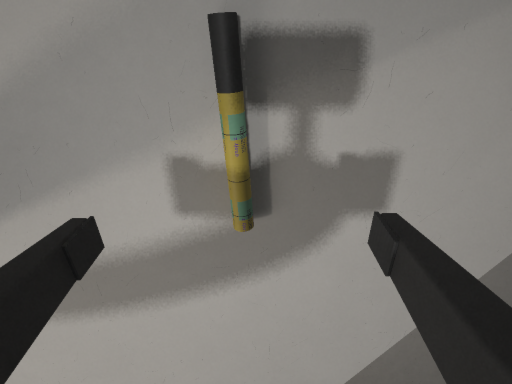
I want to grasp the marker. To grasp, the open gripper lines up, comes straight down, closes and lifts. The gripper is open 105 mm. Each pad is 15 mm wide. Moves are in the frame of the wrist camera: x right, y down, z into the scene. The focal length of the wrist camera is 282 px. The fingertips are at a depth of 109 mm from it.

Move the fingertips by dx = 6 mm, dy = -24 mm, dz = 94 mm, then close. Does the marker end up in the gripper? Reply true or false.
true
